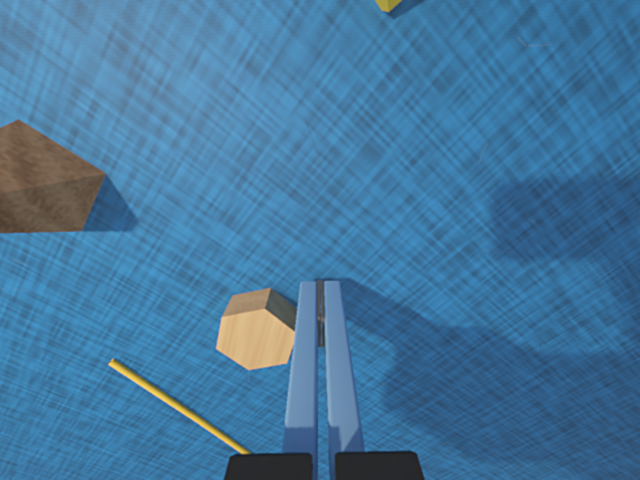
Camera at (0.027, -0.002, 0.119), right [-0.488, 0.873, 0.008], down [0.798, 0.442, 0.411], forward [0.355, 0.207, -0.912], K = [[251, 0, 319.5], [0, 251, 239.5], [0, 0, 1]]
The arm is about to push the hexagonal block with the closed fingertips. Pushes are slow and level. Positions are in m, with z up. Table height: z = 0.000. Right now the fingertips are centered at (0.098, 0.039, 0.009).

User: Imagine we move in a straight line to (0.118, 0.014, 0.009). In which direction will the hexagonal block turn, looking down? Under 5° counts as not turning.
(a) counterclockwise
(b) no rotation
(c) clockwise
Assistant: a
